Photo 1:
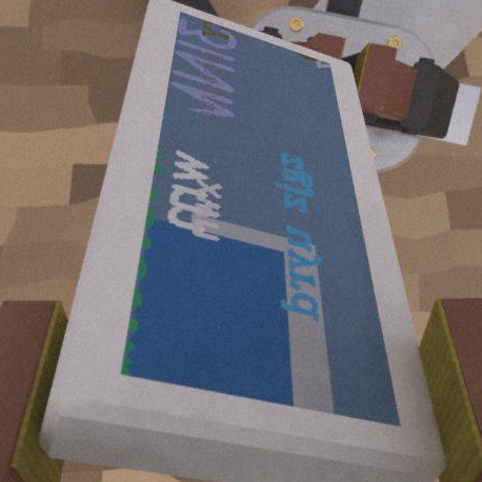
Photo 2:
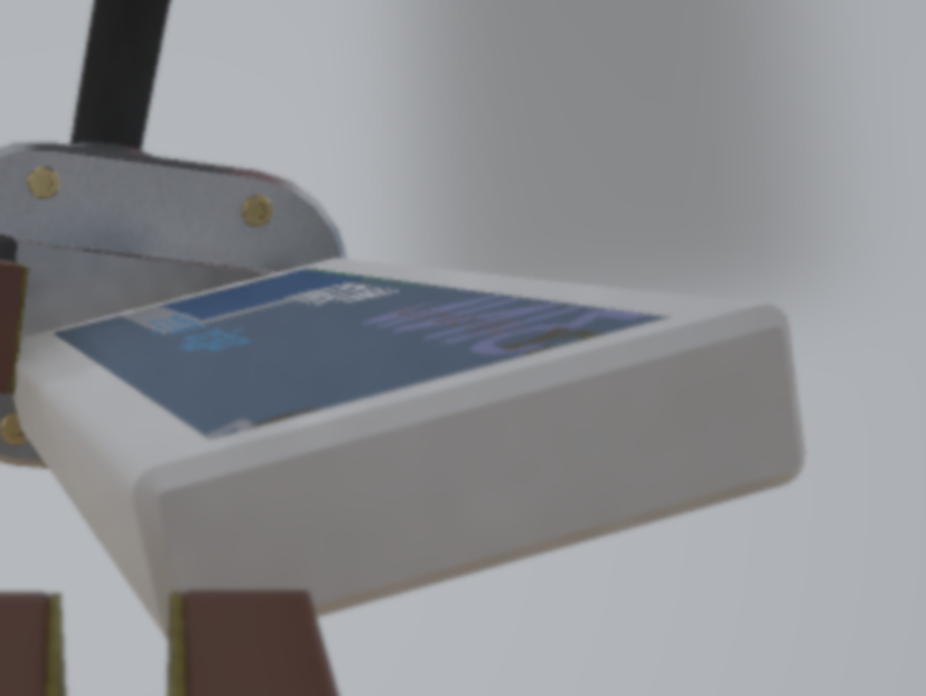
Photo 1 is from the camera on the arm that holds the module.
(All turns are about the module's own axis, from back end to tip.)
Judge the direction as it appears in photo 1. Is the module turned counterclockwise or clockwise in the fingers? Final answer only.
clockwise
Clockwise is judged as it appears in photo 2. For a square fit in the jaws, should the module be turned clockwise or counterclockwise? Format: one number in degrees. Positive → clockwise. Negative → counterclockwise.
20
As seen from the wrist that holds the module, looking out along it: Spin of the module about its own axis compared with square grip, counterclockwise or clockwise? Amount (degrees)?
20 deg clockwise
